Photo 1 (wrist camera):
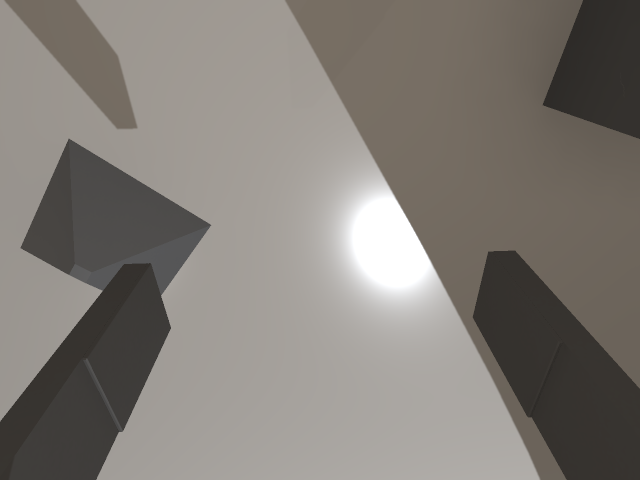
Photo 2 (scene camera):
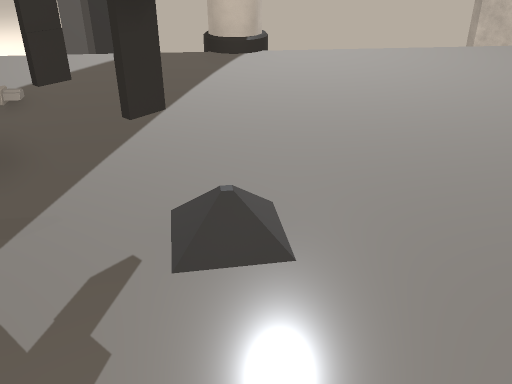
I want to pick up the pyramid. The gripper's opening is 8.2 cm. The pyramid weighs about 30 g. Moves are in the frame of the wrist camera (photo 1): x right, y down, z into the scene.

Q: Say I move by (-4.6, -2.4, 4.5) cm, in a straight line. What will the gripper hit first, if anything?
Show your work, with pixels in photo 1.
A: Path of the gripper's tip: (320, 291) to (200, 211)
Height above the table: 5.9 cm to 0.7 cm
After 4.9 cm, a finger hits the pyramid at (97, 258).
Answer: The pyramid
